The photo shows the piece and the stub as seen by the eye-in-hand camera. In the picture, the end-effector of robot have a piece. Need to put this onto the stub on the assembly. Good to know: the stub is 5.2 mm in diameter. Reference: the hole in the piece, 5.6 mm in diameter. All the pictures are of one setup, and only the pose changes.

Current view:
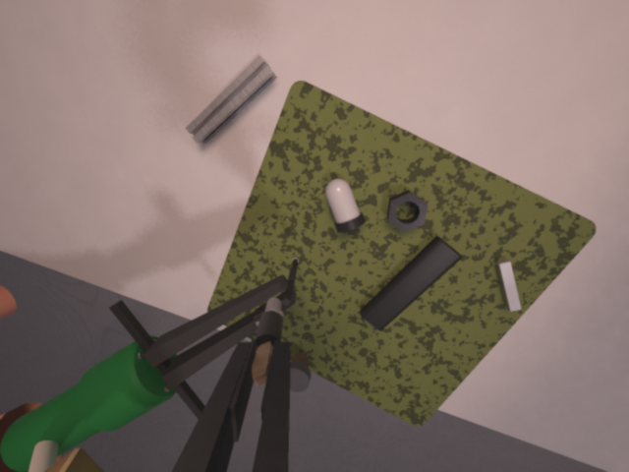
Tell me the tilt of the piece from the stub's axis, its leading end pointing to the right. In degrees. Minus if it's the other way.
-3

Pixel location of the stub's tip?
[286, 302]

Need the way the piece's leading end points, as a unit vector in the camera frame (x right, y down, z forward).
[-0.07, -0.19, 0.98]

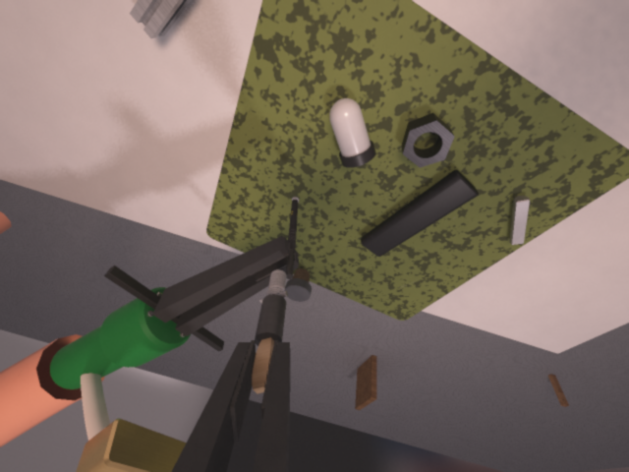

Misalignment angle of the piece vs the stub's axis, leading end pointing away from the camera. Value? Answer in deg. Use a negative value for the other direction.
3

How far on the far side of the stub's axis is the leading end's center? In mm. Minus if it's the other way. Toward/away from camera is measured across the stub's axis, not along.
-2.9

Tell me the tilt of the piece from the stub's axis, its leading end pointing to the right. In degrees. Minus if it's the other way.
1

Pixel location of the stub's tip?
[289, 276]

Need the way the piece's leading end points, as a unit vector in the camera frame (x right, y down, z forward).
[0.00, -0.56, 0.83]

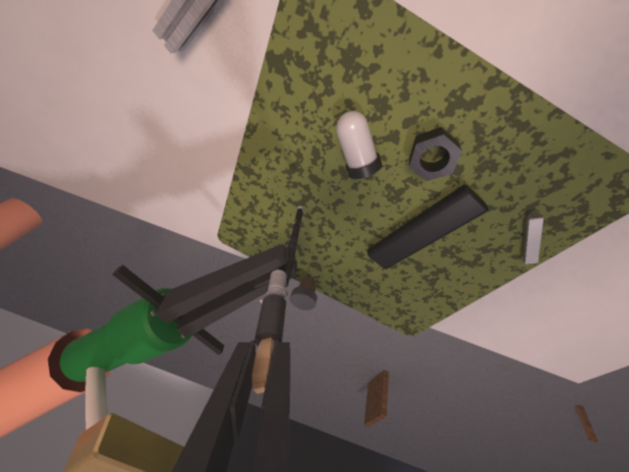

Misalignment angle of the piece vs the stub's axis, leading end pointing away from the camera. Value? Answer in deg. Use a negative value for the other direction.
2

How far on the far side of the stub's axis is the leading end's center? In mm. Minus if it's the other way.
-8.7

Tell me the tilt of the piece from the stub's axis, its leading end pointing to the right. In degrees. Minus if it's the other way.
-3

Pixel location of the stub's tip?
[284, 284]

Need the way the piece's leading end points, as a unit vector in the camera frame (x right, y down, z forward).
[0.00, -0.56, 0.83]

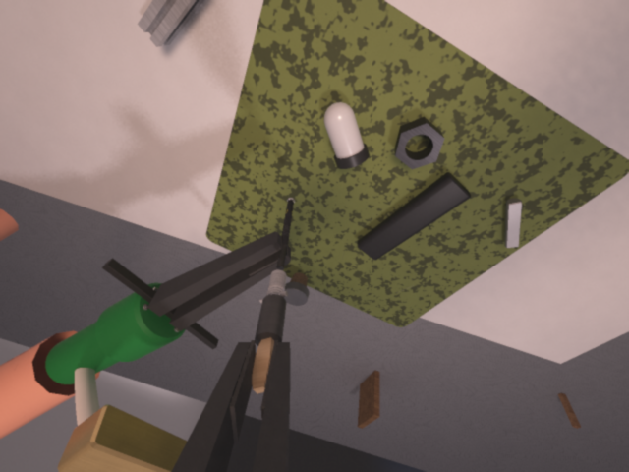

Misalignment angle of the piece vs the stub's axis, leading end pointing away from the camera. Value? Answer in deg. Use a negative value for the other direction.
0

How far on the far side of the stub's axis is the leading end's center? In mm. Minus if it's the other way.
-2.1

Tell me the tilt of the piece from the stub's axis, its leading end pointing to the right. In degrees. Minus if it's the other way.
0

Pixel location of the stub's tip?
[280, 268]

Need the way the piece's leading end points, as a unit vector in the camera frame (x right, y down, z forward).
[0.00, -0.56, 0.83]

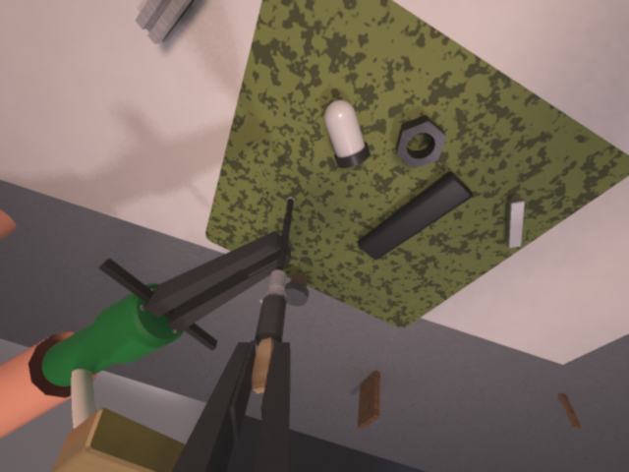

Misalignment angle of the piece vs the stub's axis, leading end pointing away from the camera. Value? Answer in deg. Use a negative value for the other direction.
0

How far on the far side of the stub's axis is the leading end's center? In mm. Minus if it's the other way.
0.0

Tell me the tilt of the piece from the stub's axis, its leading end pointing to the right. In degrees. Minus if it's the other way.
0

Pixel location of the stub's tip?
[279, 269]

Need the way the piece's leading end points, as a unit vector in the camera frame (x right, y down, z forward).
[0.00, -0.56, 0.83]

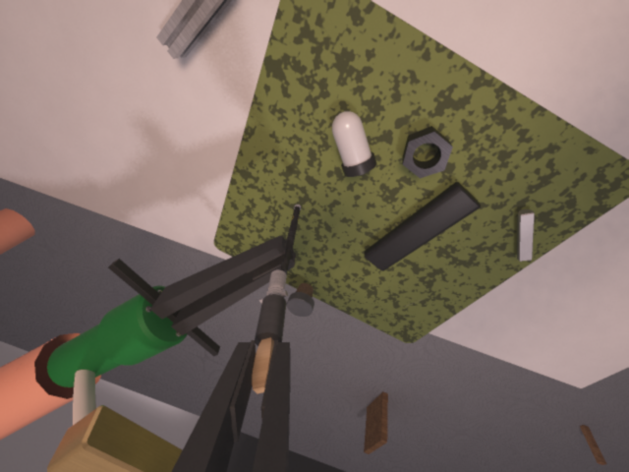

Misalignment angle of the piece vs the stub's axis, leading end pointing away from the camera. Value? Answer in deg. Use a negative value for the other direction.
-3

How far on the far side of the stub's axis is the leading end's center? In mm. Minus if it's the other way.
-1.3

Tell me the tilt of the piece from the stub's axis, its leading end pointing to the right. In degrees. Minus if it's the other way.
-3

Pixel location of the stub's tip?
[283, 272]

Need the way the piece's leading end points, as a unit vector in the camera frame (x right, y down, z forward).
[0.00, -0.56, 0.83]

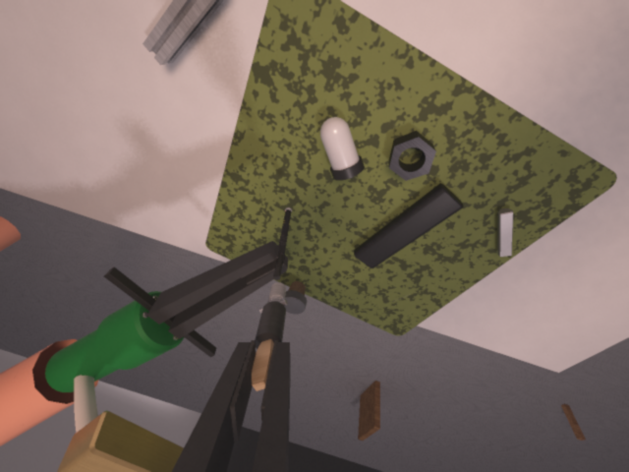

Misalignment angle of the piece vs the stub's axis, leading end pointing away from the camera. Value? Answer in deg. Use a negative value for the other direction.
9

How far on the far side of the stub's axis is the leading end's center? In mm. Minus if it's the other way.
-0.6

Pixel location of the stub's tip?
[276, 277]

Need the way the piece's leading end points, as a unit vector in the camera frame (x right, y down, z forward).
[-0.01, -0.39, 0.92]

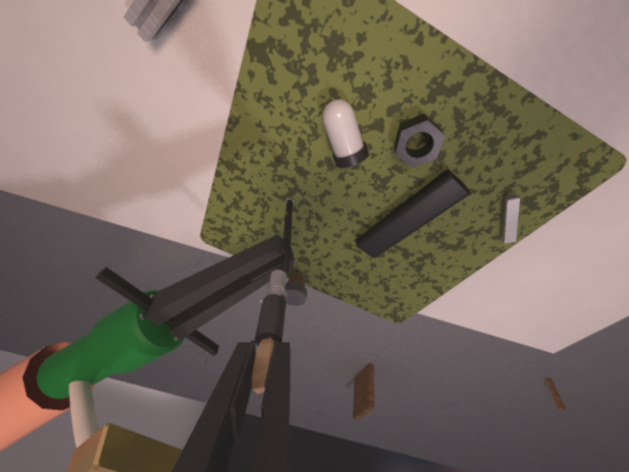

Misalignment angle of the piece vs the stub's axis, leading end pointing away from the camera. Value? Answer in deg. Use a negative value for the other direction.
1

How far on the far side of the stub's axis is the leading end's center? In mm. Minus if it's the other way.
-0.9

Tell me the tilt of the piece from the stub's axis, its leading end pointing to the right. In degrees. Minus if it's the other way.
3

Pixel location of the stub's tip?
[284, 274]

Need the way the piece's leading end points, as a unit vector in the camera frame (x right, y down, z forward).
[0.00, -0.56, 0.83]
